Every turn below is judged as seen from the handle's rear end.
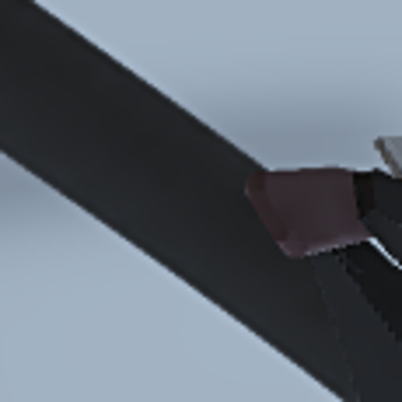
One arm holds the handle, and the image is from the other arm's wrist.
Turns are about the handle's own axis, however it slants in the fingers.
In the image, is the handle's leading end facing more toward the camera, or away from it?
Toward
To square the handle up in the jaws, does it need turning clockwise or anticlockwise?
Anticlockwise
